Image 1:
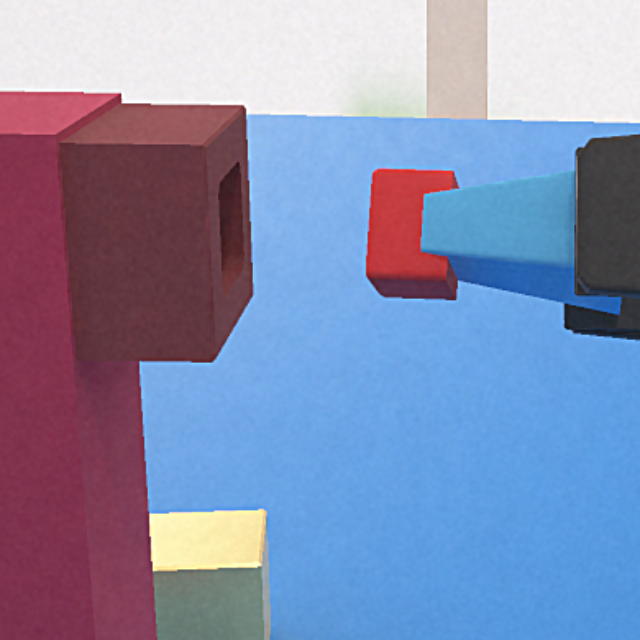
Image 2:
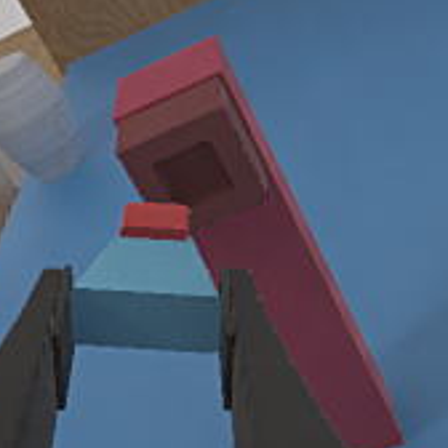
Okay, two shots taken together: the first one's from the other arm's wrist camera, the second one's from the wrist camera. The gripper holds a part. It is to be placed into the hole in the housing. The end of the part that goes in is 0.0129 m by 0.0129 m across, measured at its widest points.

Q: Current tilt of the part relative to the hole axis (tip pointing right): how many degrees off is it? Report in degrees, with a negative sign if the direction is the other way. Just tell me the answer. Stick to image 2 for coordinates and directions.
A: +3
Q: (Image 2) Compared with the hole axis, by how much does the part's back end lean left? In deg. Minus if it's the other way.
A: +3
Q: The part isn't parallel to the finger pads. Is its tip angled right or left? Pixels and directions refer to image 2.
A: Right
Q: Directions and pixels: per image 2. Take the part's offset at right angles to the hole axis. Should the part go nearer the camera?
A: Yes
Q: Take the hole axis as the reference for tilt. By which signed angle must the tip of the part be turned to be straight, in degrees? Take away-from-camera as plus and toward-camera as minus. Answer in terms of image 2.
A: +2°
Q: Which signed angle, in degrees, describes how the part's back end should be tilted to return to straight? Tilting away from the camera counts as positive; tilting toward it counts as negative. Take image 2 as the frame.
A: -2°
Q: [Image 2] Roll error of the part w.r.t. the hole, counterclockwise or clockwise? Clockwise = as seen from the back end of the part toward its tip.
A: Clockwise
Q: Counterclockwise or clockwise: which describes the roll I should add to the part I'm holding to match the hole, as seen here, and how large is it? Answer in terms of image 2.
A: Counterclockwise, 28°.
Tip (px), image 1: (376, 234)
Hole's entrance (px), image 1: (232, 227)
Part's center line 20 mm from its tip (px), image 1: (548, 240)
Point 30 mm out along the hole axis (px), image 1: (477, 231)
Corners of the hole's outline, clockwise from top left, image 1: (240, 158), (244, 267), (223, 300), (217, 184)
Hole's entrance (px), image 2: (193, 177)
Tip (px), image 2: (157, 229)
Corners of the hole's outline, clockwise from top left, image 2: (150, 164), (209, 138), (236, 189), (178, 214)
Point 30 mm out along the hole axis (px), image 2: (197, 252)
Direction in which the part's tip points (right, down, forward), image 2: [0.06, -0.49, 0.87]
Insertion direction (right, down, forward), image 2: [0.00, -0.47, 0.88]
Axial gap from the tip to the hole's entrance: 18 mm
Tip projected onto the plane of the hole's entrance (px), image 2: (158, 185)
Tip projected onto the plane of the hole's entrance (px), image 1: (218, 232)
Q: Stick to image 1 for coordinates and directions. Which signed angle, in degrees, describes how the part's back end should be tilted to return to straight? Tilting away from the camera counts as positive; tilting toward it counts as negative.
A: +4°
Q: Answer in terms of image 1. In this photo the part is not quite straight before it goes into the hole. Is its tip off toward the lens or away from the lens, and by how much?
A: Away from the lens, 4°
